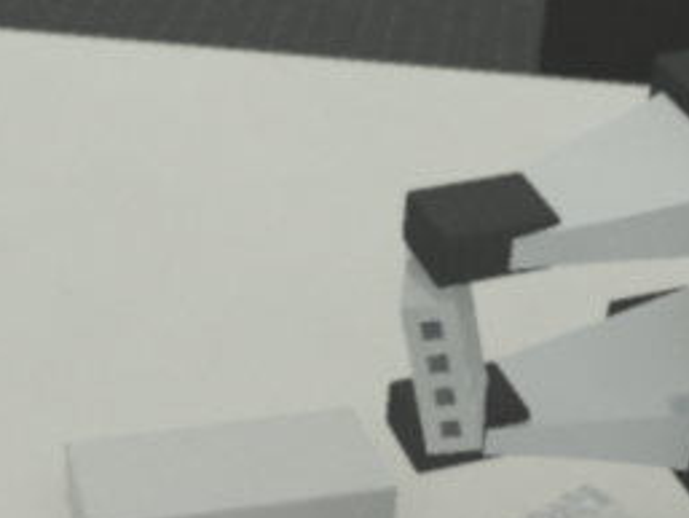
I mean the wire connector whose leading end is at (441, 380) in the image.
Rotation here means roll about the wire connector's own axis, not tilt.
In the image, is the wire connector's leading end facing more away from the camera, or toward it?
Toward

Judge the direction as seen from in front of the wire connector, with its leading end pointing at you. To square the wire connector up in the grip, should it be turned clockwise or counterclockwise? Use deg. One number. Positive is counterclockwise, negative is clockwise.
-14

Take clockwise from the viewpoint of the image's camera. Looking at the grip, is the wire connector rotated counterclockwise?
Yes

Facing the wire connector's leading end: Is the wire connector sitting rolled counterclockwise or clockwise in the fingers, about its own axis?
Counterclockwise
